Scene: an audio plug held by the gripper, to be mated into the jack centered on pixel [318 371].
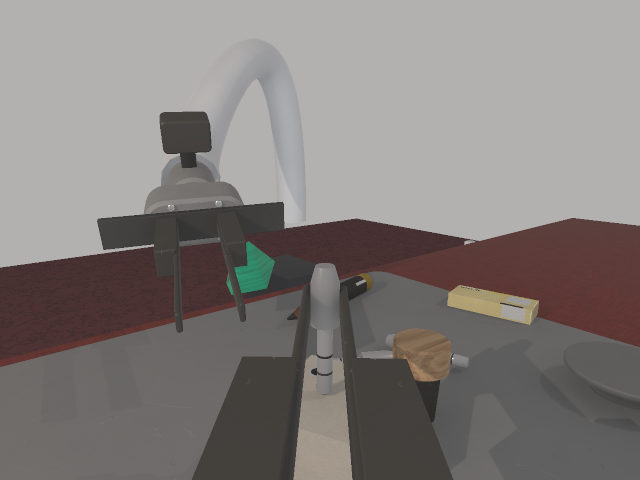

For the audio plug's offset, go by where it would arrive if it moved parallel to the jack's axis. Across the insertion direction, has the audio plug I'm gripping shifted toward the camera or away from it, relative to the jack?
It has shifted toward the camera.
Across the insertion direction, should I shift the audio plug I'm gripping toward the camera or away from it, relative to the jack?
I should shift it away from the camera.
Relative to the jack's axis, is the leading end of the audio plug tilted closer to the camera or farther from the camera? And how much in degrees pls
1 deg farther
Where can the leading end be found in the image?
(324, 391)
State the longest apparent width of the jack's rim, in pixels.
15
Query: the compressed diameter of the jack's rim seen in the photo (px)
8
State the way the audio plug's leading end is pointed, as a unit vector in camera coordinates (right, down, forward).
[0.00, 0.97, 0.24]
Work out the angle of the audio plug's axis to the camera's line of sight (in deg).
57
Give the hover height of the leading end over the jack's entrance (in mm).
1.2
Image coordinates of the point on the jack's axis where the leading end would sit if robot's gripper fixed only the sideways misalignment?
(318, 369)
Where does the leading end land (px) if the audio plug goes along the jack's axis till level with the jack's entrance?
(324, 394)
